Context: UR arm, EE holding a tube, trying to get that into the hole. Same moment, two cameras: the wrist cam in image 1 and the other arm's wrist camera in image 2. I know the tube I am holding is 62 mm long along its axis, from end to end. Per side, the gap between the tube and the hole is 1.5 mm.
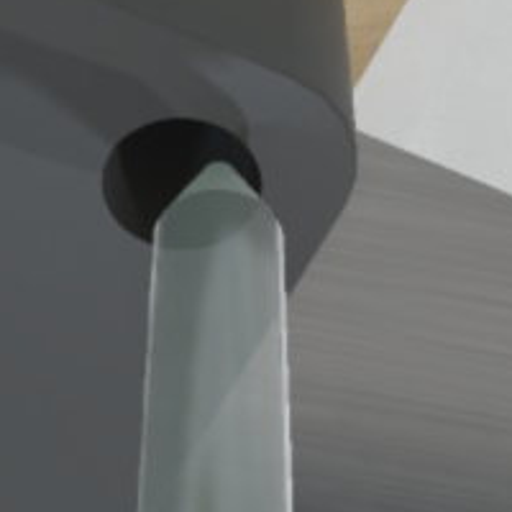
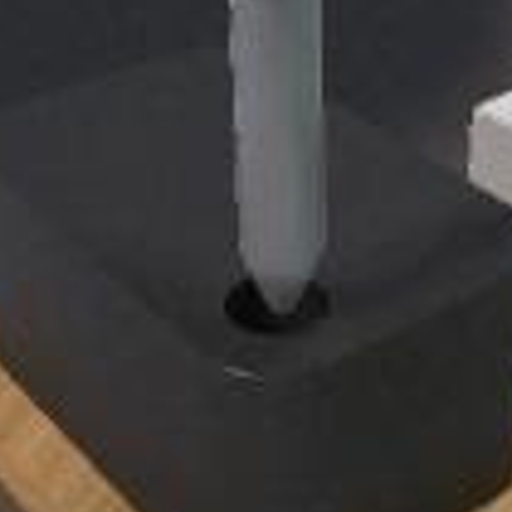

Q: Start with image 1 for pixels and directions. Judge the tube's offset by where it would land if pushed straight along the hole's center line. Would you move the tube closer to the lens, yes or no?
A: No
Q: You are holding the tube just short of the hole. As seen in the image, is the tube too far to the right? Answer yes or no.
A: Yes
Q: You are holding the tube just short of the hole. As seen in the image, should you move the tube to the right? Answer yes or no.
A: No
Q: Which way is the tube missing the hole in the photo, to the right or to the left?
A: It's missing it to the right.
